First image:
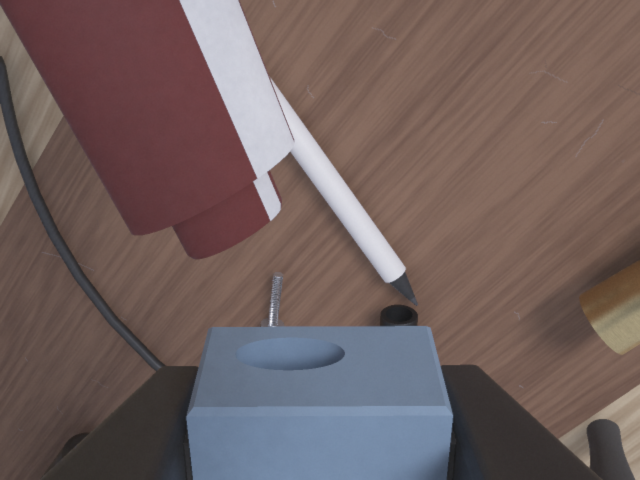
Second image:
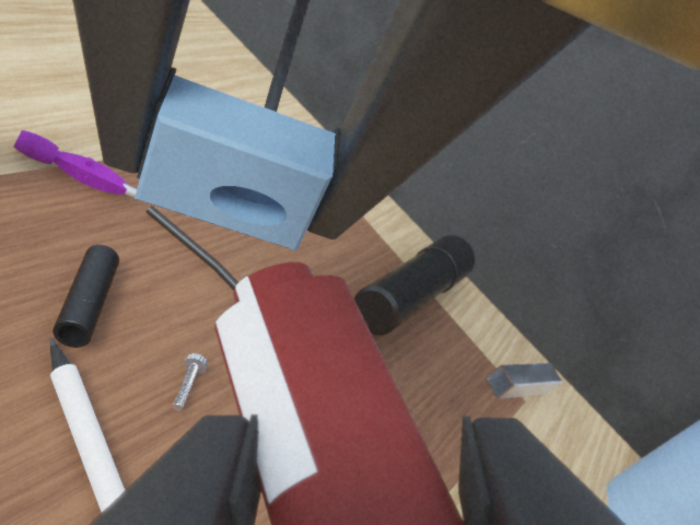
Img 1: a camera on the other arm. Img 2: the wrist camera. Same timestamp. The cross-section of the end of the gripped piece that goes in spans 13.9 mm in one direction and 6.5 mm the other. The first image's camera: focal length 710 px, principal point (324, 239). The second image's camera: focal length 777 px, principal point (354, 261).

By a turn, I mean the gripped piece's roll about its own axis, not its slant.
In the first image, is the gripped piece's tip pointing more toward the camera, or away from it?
away

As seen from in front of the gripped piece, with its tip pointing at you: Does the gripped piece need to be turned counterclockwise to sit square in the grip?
yes
